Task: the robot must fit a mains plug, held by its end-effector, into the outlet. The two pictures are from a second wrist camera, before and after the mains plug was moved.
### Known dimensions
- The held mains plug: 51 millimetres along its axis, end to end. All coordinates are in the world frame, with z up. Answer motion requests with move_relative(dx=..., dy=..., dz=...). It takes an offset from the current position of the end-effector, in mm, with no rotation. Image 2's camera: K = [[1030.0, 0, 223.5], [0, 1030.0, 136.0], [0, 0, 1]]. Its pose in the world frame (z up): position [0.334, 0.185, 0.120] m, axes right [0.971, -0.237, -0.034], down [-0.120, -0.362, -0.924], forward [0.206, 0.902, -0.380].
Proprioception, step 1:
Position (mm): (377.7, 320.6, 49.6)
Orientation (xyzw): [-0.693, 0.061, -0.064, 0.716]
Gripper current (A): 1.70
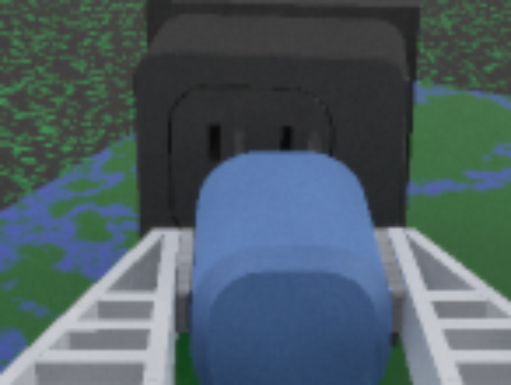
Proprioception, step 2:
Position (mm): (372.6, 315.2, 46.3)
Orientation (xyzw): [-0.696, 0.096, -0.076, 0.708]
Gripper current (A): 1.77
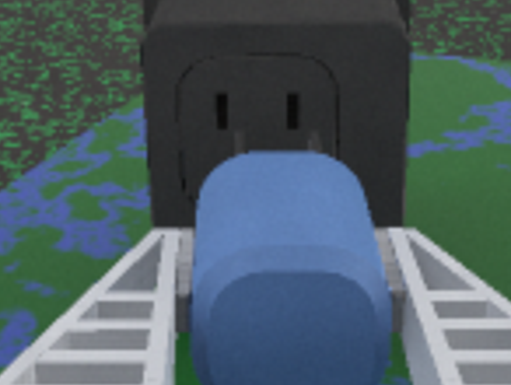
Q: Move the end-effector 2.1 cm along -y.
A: move_relative(dx=0.0, dy=-21.0, dz=0.0)
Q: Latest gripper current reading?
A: 1.77 A
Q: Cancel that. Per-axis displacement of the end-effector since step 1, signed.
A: (-5.1, -5.4, -3.3)
